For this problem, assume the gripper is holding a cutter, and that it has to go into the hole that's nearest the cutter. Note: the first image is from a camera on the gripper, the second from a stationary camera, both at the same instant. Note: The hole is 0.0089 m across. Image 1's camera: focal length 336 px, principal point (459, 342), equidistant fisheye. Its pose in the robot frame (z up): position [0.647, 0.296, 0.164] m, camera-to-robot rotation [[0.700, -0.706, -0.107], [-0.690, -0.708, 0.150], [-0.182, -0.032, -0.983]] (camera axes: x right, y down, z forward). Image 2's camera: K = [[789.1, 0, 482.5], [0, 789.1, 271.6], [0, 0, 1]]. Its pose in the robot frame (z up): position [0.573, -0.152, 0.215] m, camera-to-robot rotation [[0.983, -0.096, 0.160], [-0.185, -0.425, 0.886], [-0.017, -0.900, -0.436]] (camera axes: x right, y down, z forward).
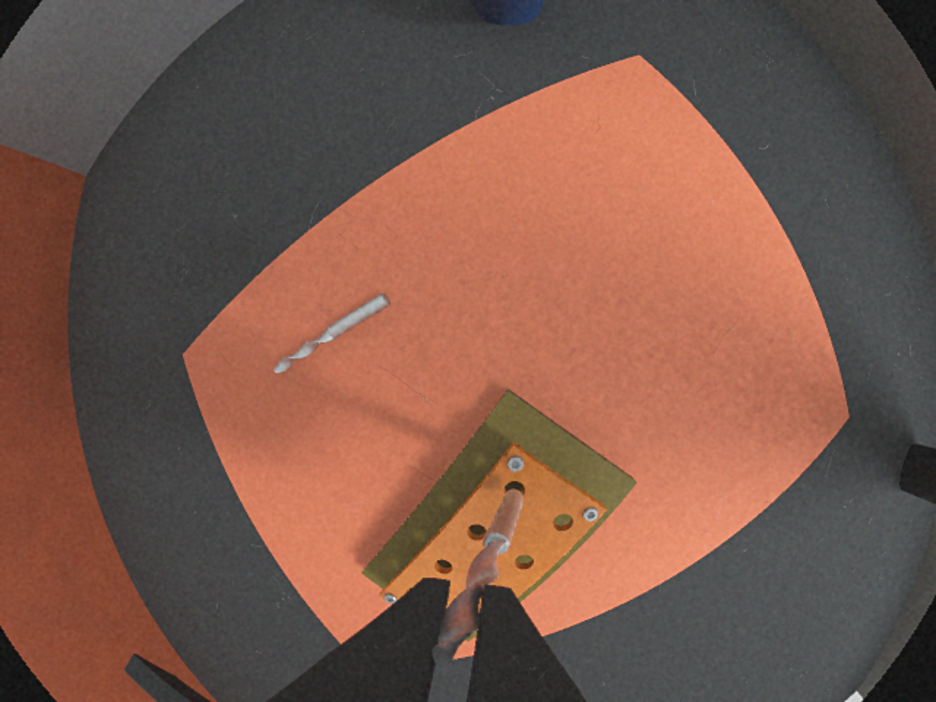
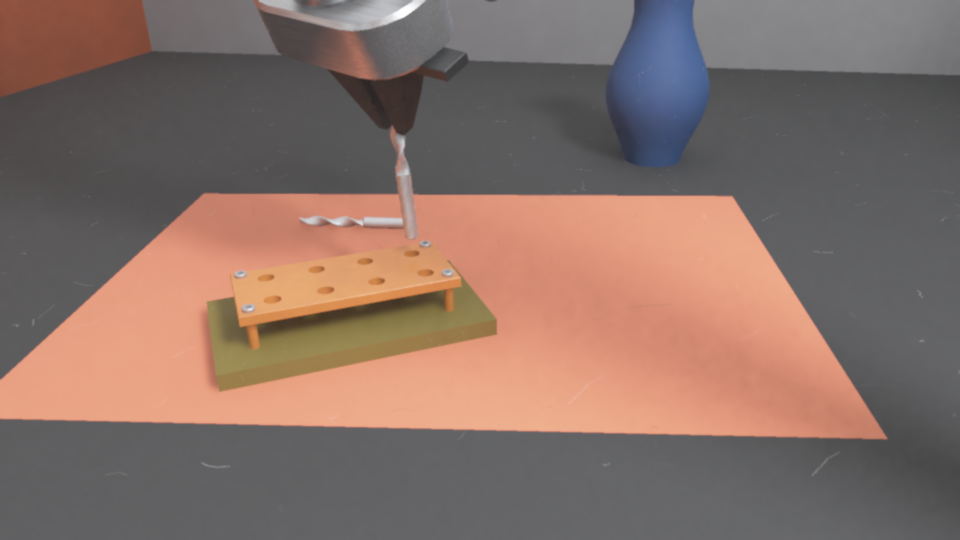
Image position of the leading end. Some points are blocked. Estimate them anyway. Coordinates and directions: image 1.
(514, 497)
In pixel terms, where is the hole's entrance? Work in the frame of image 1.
(514, 490)
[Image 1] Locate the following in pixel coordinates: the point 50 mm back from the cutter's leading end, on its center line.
(485, 567)
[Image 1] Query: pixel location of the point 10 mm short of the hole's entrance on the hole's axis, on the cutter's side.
(513, 500)
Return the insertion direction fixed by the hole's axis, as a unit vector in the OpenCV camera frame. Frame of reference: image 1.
[0.18, 0.03, 0.98]
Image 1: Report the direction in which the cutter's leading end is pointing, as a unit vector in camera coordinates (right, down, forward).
[0.29, 0.05, 0.95]
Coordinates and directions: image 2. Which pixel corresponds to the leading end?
(411, 237)
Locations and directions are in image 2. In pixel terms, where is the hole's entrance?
(411, 253)
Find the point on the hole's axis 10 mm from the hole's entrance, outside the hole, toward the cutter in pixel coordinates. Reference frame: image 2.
(410, 237)
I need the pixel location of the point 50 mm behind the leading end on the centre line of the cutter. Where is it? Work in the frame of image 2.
(399, 150)
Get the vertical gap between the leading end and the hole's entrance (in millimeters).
9 mm
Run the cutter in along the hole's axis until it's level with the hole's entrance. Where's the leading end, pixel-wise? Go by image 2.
(412, 253)
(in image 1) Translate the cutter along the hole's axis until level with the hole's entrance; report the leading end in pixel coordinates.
(514, 488)
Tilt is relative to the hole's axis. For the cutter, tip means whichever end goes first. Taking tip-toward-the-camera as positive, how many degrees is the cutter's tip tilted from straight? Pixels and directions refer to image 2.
5 degrees
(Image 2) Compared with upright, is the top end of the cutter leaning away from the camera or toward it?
away
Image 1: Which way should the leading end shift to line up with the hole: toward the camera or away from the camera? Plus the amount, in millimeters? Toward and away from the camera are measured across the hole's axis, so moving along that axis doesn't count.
away, 1 mm
